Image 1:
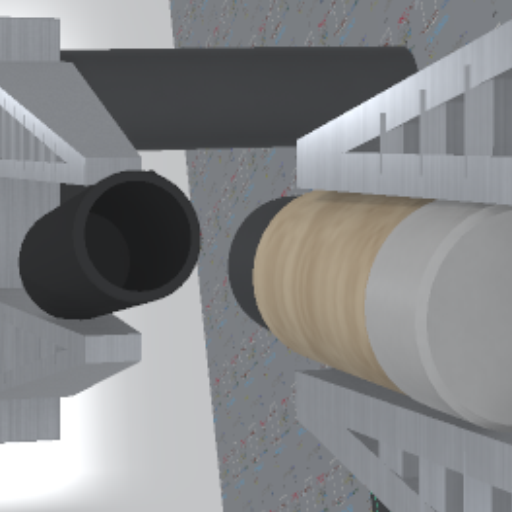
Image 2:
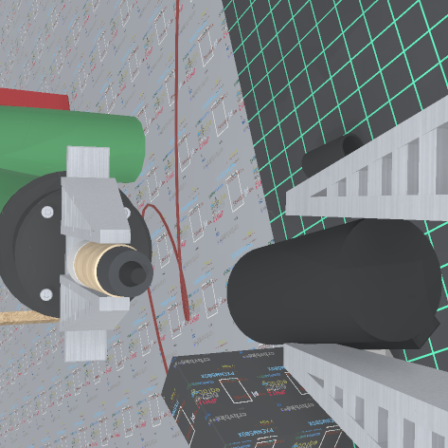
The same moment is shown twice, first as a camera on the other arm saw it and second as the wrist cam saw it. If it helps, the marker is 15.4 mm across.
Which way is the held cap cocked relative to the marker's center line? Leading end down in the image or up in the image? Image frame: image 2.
Down
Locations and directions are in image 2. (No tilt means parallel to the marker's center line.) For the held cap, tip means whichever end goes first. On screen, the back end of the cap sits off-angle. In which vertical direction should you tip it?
Down
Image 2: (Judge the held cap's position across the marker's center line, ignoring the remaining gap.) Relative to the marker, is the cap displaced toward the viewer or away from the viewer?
Away from the viewer
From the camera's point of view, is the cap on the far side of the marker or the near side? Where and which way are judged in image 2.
The far side
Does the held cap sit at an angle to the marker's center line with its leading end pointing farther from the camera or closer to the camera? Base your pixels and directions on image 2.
Farther
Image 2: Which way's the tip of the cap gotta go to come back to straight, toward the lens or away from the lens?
Toward
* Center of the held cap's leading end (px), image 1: [138, 235]
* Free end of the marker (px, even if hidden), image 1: [268, 259]
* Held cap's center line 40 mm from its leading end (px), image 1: [75, 263]
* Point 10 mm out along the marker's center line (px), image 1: [236, 252]
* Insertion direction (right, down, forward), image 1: [0.28, 0.02, -0.96]
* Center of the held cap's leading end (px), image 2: [270, 295]
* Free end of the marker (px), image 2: [138, 276]
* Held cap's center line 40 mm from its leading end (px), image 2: [390, 277]
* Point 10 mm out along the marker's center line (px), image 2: [150, 279]
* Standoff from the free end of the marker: 68.3 mm
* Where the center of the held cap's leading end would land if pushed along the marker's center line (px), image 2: [155, 268]
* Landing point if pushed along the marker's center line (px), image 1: [312, 278]
